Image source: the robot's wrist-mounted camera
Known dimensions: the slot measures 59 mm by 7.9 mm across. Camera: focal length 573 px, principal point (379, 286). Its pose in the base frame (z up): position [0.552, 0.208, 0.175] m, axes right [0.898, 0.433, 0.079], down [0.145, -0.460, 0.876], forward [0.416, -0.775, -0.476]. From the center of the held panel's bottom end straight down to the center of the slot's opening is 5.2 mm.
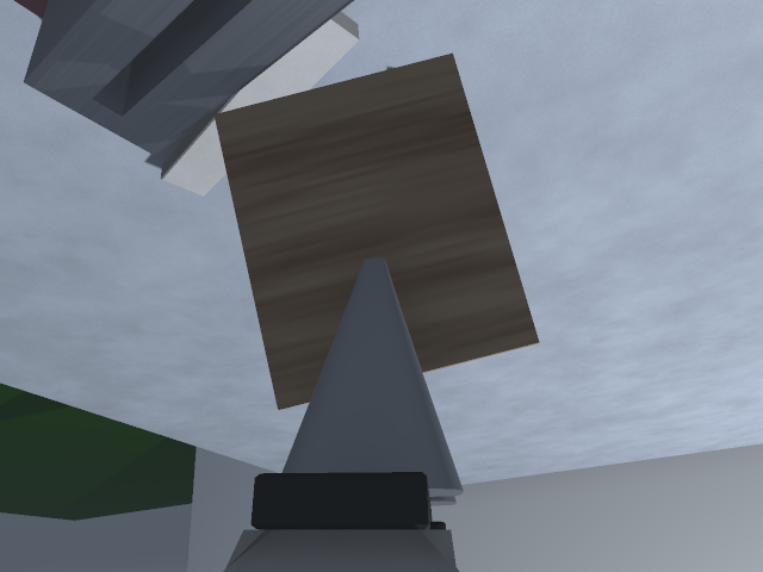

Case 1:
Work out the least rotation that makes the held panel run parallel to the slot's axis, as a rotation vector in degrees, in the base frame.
[-12, -17, 0]
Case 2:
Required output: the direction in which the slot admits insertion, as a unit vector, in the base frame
[0.00, 0.00, -1.00]
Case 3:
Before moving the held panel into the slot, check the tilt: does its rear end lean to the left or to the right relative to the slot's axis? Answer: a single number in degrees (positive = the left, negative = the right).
-13
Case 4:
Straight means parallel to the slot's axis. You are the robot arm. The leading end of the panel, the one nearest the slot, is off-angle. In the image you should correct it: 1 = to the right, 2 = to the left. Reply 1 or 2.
1
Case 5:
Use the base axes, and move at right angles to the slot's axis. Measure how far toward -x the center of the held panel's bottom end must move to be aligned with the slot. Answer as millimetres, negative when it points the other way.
35.7
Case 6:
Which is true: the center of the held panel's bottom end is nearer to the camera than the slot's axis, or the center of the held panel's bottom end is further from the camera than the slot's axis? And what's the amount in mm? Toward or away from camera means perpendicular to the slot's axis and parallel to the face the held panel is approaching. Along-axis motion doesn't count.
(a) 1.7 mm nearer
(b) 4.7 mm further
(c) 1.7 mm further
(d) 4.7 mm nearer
b
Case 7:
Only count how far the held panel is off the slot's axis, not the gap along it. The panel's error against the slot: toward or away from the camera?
Away
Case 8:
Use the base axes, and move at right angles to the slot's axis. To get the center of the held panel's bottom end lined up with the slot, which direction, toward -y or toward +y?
-y
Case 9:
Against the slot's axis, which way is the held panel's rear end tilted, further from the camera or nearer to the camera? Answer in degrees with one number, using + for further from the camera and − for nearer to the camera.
16
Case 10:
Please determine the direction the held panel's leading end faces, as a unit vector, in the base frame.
[-0.29, 0.20, -0.94]
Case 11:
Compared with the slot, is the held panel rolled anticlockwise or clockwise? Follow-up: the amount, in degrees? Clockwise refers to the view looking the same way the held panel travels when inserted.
clockwise, 32°
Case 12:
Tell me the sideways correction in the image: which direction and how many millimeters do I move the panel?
Left, 35.6 mm
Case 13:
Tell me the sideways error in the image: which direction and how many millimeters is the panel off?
Right, 35.6 mm
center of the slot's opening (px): (179, 41)
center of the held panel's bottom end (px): (334, 90)
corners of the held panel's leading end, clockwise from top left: (213, 114), (452, 52), (450, 68), (222, 126)
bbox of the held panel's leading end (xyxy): [213, 52, 452, 126]
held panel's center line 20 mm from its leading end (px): (354, 167)
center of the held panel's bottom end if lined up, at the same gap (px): (176, 57)
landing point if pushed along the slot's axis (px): (334, 75)
